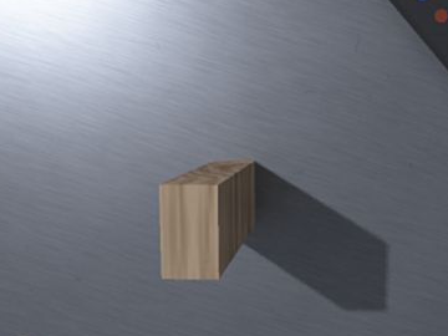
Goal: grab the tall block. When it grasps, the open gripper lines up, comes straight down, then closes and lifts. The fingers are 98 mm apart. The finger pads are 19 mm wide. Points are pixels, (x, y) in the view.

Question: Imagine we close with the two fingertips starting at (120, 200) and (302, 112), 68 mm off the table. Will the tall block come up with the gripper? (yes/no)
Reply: no
